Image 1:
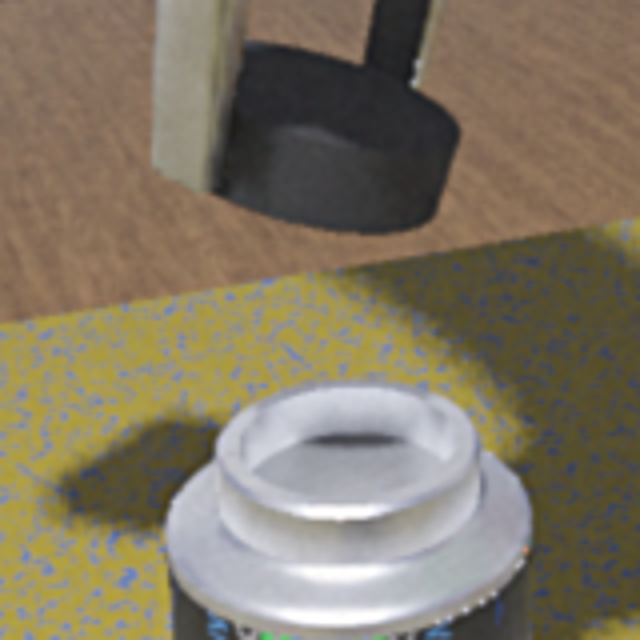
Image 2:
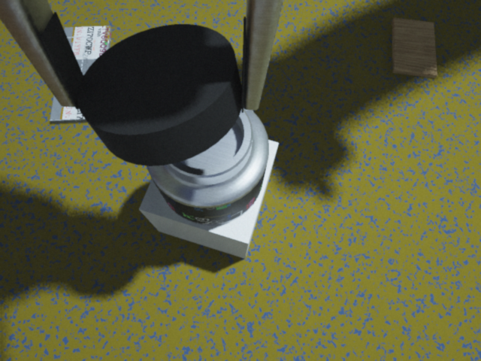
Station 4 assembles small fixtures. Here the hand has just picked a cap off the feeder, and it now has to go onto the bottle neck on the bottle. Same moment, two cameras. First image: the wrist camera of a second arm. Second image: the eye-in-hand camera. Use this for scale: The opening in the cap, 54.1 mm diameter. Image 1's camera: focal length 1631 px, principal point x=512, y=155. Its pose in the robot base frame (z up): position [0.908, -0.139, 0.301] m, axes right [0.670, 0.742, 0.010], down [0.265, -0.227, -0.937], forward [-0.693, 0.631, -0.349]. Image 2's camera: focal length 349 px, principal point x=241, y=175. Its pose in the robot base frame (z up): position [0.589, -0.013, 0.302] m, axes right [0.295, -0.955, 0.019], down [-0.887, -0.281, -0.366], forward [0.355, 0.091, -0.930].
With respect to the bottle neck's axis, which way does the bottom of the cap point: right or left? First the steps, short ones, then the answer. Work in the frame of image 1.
Bottom at x=299, y=171
10 mm back along its center line: x=311, y=125
If it were straight, that would be at x=297, y=123
The difference has a component of 14.6 px right
At about 5.1 px/mm, that's 14.6 / 5.1 = 2.9 mm
Its rear end leans asin(2.9 / 10) = 17° that way, so its bottom points left
Answer: left
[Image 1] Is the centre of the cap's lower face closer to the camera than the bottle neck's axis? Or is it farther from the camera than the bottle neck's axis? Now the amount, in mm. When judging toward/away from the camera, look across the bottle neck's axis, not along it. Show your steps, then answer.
Image 1: bottom at x=299, y=171, bottle neck at x=348, y=439
Image 2: bottom at x=170, y=106, bottle neck at x=204, y=132
Let g be the gap along the axis, d the offset away from image 1's camera, and s the offset to the right in image 1
s ≈ -8.0 mm
In image 1 it looks 53.2 mm out along the axis: 0.86 g + 0.5 d + 0.01 s = 53.2
In image 2 it looks -11.5 mm across the axis (right is positive): -0.89 d - 0.46 s = -11.5
Solving: g = 52.0 mm, d = 17.1 mm
Answer: farther, 17.1 mm
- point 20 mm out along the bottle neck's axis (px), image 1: x=345, y=350
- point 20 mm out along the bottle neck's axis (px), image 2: x=201, y=112
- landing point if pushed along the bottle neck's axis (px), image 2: x=187, y=160
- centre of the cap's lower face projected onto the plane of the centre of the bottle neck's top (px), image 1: x=307, y=399
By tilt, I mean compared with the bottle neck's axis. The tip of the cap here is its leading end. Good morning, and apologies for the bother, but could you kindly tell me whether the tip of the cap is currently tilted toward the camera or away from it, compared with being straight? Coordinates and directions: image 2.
Toward
